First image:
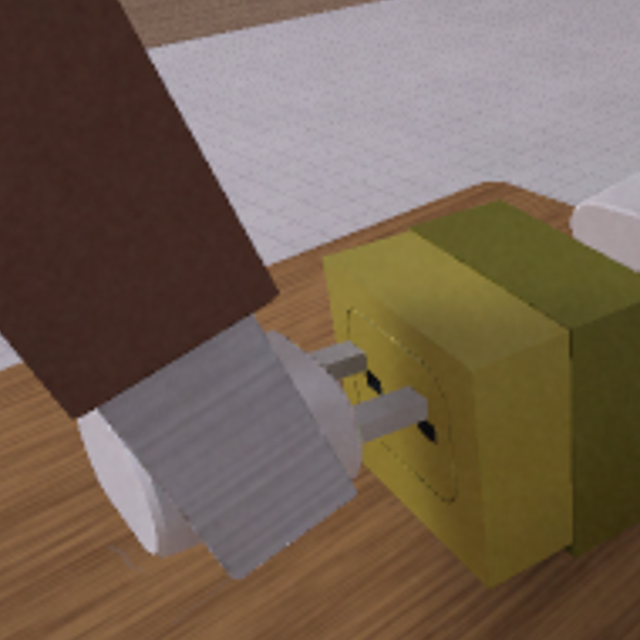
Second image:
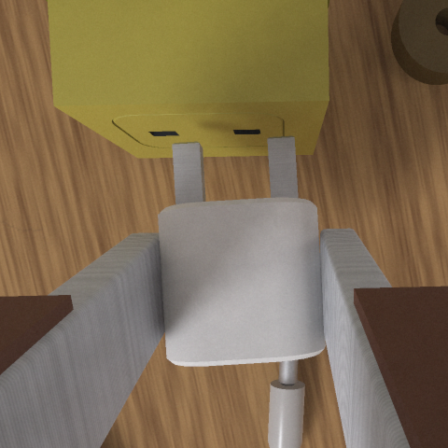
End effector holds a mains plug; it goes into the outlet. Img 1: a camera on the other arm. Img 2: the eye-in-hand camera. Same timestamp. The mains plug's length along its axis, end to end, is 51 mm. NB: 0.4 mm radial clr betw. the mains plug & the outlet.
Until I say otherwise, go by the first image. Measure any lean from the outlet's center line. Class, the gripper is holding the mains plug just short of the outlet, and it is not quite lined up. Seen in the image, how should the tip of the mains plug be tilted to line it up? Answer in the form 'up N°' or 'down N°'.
up 2°
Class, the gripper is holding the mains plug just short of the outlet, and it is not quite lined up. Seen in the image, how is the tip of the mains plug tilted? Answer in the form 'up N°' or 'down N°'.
down 2°
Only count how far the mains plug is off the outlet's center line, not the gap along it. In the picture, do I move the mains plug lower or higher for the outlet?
Move it lower in the picture.
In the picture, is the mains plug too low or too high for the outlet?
It's too high in the picture.
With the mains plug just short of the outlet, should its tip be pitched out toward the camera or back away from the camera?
Out toward the camera
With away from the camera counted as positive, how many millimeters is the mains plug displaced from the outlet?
-15 mm
